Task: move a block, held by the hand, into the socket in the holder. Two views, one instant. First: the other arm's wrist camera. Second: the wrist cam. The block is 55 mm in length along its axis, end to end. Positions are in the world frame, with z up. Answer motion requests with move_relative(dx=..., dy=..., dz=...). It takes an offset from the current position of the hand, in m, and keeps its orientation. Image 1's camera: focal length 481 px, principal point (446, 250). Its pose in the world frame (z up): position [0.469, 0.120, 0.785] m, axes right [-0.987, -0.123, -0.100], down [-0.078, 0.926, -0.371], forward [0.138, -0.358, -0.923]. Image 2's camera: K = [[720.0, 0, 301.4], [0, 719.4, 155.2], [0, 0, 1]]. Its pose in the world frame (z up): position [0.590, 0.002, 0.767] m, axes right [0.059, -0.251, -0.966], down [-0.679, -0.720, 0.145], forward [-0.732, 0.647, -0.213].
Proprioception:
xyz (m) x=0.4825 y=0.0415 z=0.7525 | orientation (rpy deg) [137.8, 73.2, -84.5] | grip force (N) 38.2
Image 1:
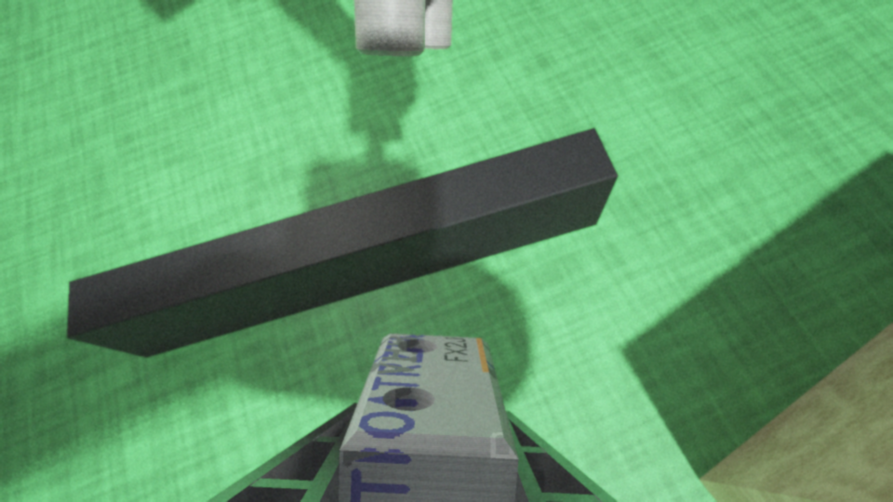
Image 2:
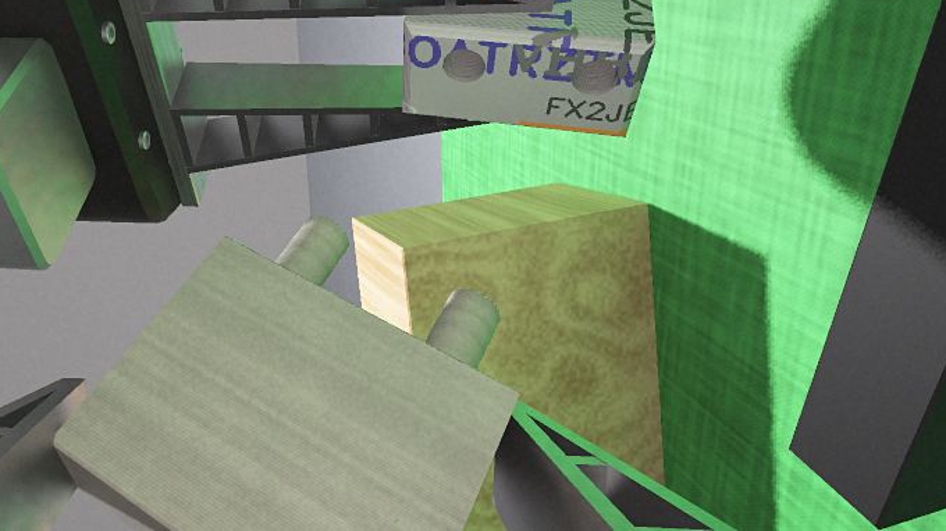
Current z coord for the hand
0.7525 m
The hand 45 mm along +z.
move_relative(dx=0.0000, dy=0.0000, dz=0.0450)
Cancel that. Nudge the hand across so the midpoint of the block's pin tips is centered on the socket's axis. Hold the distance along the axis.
move_relative(dx=0.0010, dy=-0.0092, dz=-0.0161)
